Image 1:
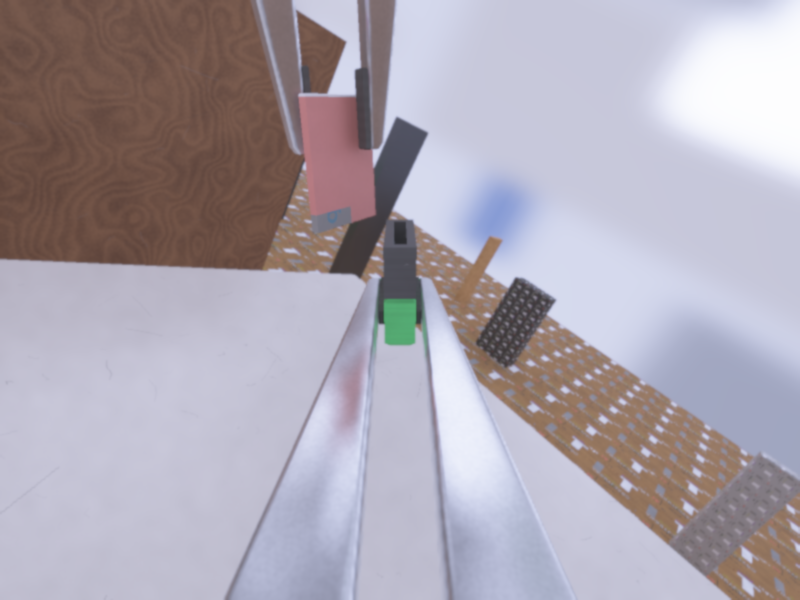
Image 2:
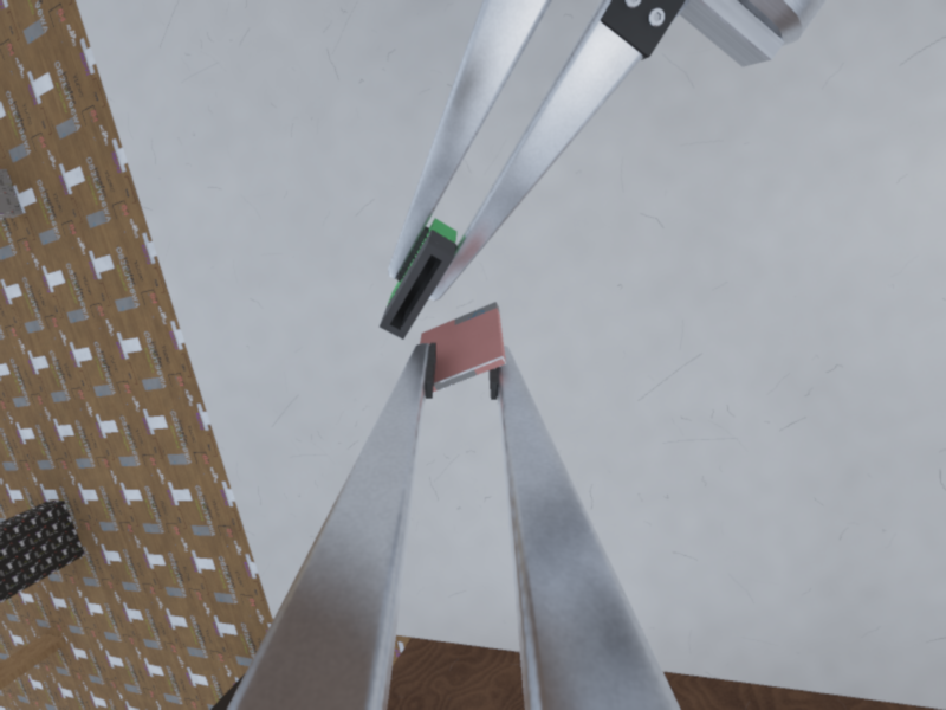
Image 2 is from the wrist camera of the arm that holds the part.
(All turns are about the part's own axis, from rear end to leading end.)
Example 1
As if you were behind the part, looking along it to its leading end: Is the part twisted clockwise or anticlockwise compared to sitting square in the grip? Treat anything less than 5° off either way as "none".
Anticlockwise
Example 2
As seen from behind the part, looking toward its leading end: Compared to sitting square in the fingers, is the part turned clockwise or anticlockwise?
Anticlockwise
